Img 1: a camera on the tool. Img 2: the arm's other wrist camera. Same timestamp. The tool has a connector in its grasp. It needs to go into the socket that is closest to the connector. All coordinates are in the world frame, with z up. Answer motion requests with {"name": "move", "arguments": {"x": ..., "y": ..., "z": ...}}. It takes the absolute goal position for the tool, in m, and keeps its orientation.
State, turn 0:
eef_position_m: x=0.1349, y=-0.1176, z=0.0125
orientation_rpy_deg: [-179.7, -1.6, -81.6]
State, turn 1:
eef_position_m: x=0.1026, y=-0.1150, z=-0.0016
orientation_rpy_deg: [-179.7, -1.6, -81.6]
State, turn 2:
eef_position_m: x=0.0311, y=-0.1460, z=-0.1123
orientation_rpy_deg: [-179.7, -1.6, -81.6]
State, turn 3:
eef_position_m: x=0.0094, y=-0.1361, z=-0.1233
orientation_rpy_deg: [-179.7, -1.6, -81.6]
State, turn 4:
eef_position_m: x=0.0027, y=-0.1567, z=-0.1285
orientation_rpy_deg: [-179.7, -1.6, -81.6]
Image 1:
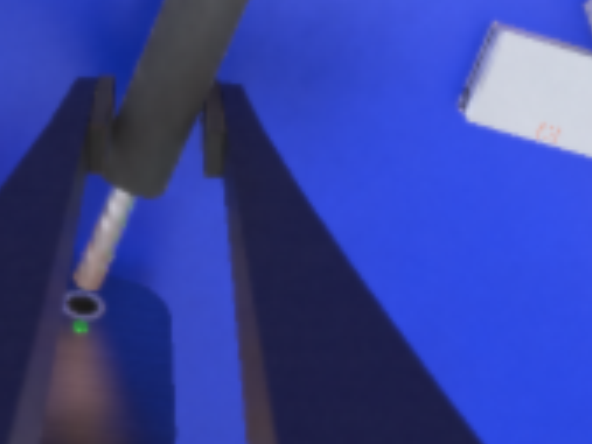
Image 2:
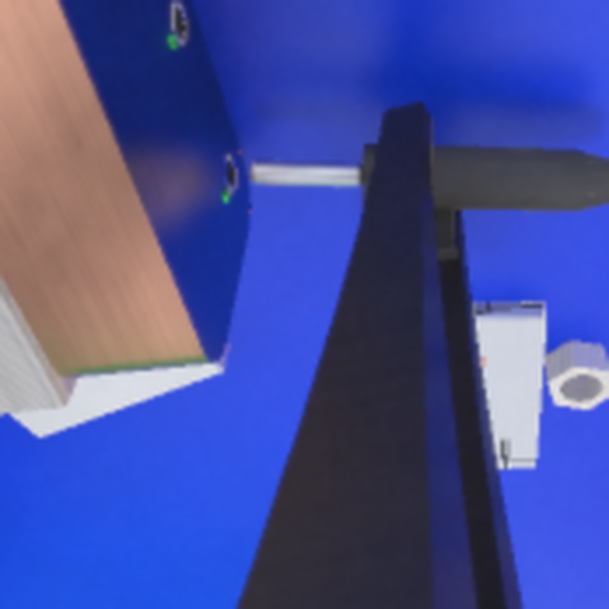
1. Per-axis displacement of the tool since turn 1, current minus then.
x=-0.0999, y=-0.0417, z=-0.1269
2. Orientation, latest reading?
[-179.7, -1.6, -81.6]
